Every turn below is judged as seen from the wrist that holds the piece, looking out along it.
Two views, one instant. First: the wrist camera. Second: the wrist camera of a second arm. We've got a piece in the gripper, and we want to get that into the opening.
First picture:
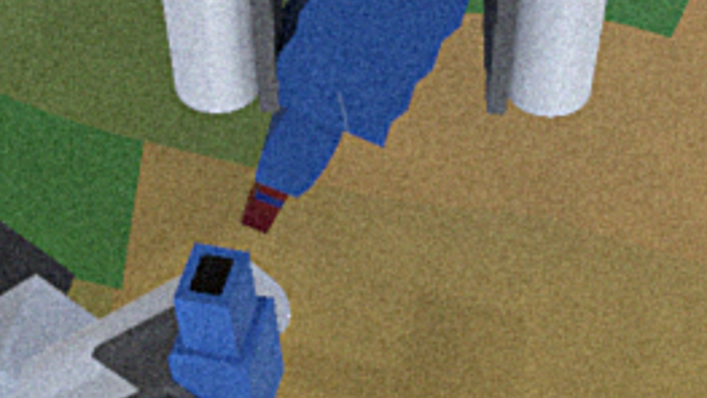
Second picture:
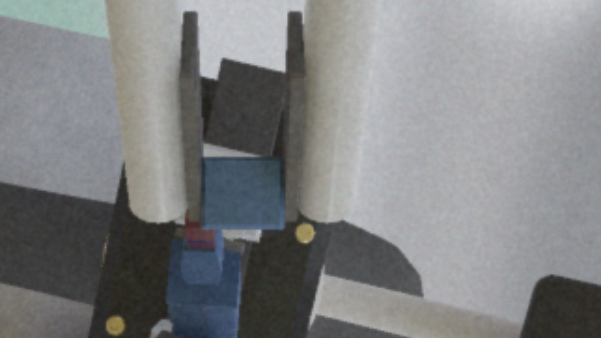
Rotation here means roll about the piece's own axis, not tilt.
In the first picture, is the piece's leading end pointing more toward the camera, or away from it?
away
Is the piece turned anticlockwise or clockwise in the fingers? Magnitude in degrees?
9.6° clockwise
